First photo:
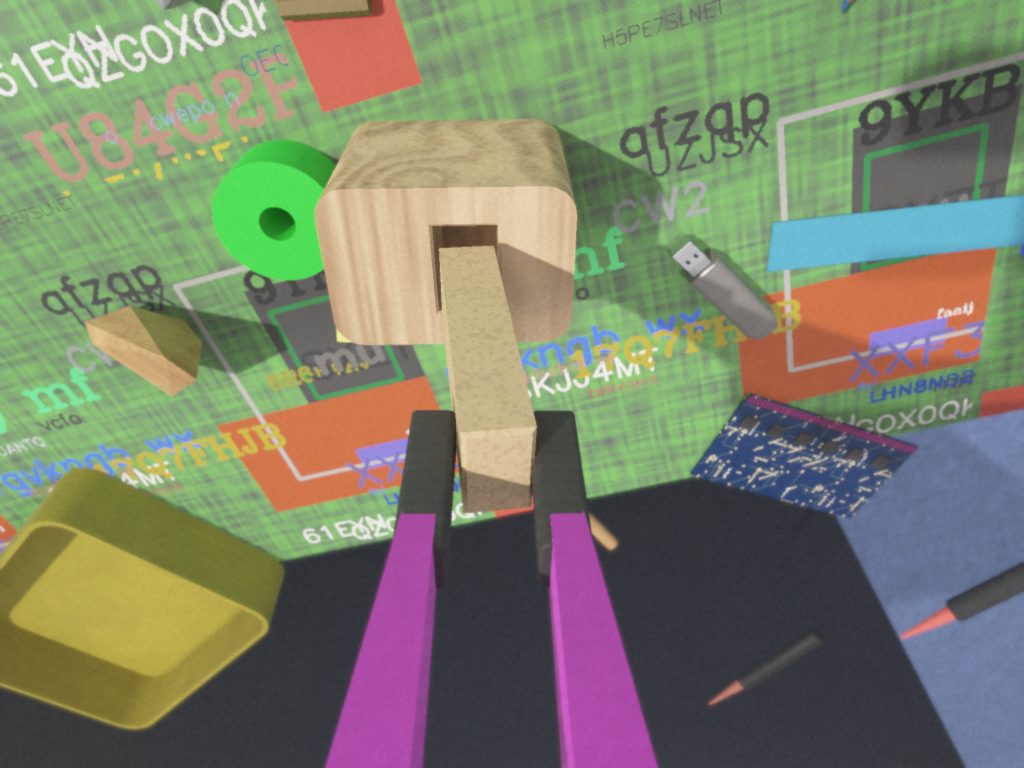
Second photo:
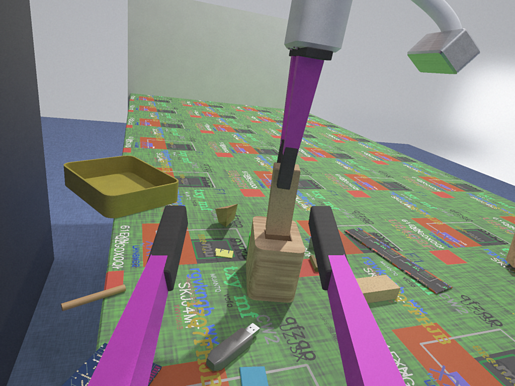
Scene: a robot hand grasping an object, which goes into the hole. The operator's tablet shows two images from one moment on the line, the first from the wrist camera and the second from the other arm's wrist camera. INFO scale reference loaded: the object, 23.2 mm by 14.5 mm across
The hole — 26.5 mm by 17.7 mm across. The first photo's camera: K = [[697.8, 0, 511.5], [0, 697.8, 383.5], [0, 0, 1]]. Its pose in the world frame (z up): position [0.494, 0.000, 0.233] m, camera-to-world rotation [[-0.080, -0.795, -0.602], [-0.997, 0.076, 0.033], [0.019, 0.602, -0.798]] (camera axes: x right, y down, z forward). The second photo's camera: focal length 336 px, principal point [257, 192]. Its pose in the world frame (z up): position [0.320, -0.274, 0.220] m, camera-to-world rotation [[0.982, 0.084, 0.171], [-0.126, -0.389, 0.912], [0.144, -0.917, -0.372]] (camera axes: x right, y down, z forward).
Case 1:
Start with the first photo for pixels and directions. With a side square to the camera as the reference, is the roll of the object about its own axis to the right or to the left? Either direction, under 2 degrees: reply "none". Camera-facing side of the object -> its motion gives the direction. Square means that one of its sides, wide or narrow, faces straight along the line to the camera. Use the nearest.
right
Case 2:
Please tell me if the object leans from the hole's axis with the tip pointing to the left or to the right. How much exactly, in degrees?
left, 7 degrees
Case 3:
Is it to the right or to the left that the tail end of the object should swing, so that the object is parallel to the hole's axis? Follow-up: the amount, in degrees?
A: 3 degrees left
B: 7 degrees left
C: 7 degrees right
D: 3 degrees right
B
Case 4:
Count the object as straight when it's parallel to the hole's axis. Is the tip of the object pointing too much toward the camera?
Yes
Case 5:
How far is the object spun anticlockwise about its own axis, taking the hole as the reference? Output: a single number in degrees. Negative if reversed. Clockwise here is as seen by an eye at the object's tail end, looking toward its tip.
-2
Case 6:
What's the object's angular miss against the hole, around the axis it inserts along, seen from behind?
2 degrees clockwise
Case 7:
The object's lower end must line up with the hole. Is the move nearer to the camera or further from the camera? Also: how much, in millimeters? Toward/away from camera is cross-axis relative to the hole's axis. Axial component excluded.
nearer, 1.5 mm
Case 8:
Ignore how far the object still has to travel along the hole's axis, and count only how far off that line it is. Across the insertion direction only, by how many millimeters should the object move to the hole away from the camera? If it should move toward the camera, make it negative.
-1.5 mm
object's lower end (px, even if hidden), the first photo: [467, 283]
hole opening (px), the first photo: [467, 270]
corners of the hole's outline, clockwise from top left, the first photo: [431, 227], [497, 226], [499, 311], [438, 312]
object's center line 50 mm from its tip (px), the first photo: [486, 402]
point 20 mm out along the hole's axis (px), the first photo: [464, 307]
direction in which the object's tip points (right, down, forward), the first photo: [-0.14, -0.64, 0.76]
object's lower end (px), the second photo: [277, 231]
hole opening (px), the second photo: [277, 235]
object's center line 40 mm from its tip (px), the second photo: [282, 197]
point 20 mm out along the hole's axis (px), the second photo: [281, 217]
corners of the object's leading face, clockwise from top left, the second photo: [266, 227], [287, 228], [288, 236], [266, 234]
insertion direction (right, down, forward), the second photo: [-0.14, 0.92, 0.37]
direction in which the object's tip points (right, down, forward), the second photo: [-0.10, 0.87, 0.48]
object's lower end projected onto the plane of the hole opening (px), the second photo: [276, 235]
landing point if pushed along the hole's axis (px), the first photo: [467, 275]
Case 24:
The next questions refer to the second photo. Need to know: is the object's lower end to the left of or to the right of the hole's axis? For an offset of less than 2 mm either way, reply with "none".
none
